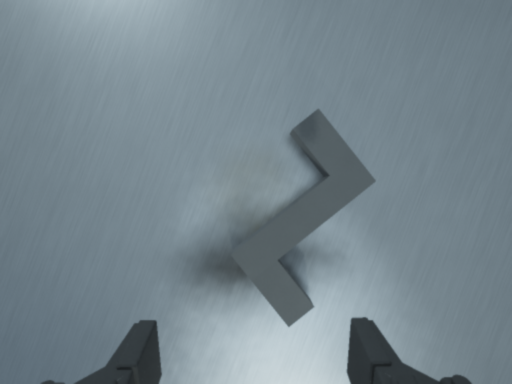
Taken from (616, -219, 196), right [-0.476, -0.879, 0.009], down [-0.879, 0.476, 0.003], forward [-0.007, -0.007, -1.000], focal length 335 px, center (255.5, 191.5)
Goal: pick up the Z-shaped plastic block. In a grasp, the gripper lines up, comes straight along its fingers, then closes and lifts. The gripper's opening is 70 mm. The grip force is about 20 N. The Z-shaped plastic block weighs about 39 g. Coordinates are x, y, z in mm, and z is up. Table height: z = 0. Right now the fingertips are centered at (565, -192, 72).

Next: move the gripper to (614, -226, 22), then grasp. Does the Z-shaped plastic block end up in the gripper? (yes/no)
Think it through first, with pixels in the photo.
Open fingertips: (199, 188) and (334, 187)
Their height above the table: 22 mm
Way in: clear.
Between the pads: nothing. They close 4 mm short of it.
Answer: no

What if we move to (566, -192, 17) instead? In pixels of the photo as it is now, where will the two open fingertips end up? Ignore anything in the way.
(186, 297) and (317, 296)

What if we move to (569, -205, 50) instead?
(194, 301) and (355, 299)
